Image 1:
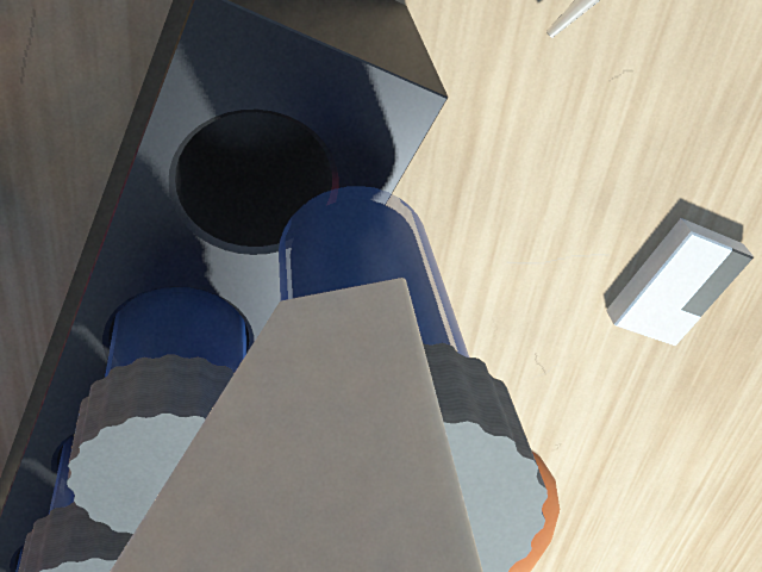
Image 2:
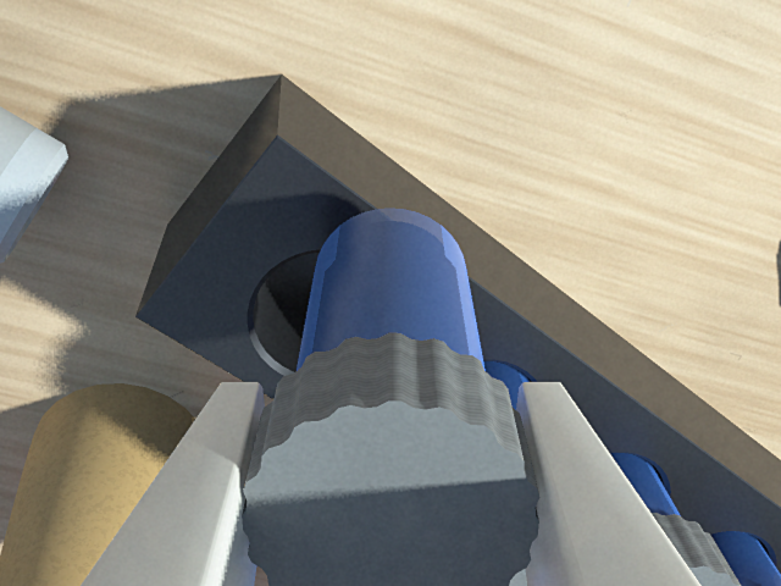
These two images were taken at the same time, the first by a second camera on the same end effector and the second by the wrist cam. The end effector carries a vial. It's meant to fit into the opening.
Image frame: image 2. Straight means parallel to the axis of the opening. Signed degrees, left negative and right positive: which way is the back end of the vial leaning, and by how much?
-5°

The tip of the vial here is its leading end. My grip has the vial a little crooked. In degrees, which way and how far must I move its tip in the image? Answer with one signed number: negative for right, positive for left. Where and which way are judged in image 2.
5°

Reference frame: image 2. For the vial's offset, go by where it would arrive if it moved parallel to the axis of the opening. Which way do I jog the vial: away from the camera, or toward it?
away

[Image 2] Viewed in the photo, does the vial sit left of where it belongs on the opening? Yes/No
No
